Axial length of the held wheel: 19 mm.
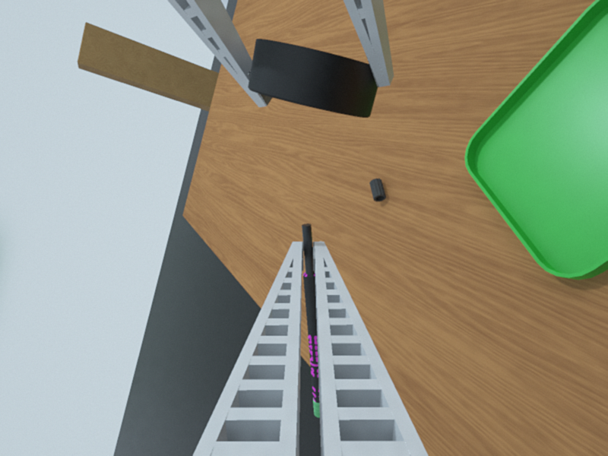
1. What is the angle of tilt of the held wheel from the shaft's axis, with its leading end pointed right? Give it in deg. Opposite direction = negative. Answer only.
-17.1
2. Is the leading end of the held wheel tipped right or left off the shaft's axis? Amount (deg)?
17.1° left
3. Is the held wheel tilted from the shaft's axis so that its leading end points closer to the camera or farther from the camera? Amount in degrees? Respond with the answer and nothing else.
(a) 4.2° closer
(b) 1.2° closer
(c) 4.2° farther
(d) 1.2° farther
c
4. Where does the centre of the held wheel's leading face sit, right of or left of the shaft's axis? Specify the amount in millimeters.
5 mm right
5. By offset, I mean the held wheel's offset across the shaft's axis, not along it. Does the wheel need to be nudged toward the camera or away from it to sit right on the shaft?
Toward it
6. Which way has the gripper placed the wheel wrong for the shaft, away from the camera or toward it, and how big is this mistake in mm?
Away from the camera, 4 mm.
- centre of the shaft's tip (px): (306, 224)
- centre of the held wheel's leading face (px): (309, 103)
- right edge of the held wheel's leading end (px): (369, 117)
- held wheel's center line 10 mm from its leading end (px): (314, 78)
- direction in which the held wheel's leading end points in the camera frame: [-0.22, 0.92, 0.33]
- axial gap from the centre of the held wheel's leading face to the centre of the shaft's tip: 52 mm
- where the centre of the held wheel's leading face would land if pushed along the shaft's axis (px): (317, 221)
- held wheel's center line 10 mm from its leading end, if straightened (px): (307, 78)
